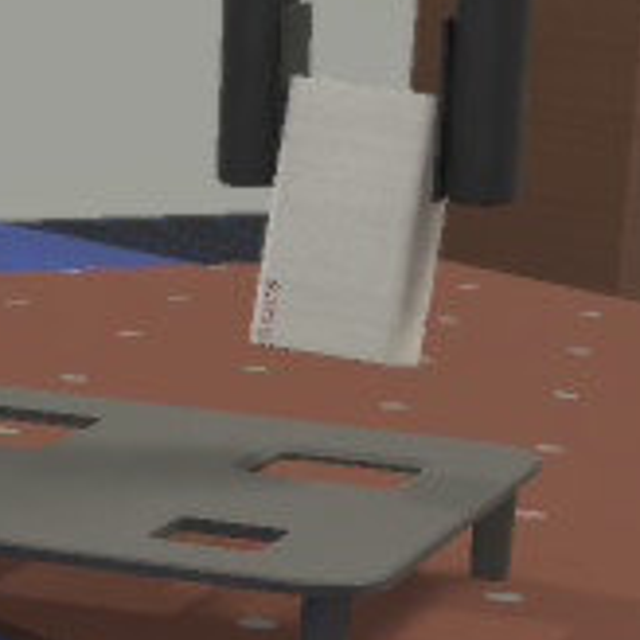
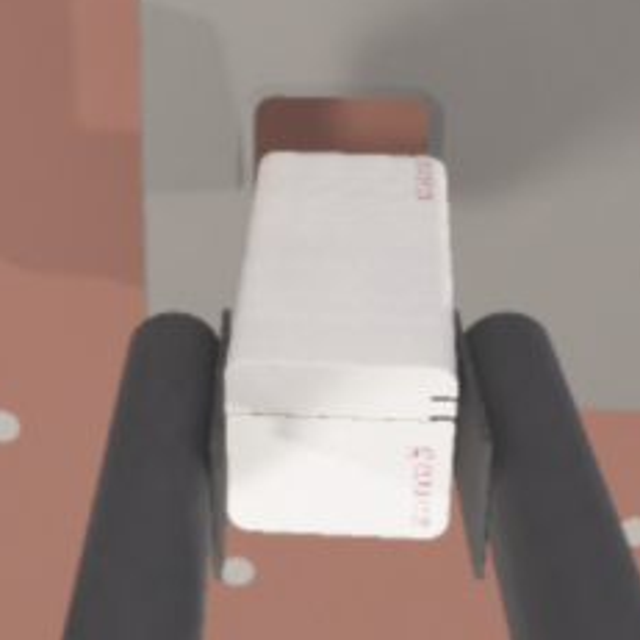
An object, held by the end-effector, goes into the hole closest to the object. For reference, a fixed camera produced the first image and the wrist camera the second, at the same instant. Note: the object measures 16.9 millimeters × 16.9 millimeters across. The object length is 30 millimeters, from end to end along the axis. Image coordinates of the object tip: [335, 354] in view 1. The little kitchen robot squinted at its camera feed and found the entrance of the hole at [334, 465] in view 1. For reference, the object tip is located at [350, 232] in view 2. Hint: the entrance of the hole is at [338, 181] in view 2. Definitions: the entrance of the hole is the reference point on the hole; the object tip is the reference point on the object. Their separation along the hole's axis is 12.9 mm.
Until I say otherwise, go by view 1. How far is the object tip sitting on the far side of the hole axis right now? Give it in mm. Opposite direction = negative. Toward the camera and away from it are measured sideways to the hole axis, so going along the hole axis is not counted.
-0.2

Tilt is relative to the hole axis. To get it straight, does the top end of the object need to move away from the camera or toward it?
Toward

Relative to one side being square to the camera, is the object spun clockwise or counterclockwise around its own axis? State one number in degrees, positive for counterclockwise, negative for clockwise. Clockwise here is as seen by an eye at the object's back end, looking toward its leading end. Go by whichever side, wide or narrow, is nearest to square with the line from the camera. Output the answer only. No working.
-13.3

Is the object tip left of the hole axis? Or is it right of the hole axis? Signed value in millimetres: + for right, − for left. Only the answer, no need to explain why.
-0.9

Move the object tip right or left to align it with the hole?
right

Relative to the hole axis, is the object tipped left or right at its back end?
right

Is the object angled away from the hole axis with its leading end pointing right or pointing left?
left

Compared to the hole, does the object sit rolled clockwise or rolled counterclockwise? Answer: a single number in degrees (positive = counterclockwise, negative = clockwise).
1.2
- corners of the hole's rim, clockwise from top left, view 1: [240, 468], [283, 444], [426, 461], [389, 486]
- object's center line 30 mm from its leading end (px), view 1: [377, 93]
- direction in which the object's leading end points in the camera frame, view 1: [-0.15, 0.98, 0.12]
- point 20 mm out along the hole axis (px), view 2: [343, 269]
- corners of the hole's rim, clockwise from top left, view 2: [253, 98], [430, 102], [419, 260], [252, 255]
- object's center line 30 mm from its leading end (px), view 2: [338, 451]
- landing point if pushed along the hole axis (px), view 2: [347, 178]
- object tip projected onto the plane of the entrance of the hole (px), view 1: [327, 464]

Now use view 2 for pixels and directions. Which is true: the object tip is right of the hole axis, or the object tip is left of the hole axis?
right

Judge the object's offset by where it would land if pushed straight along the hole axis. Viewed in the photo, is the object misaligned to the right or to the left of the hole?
Right
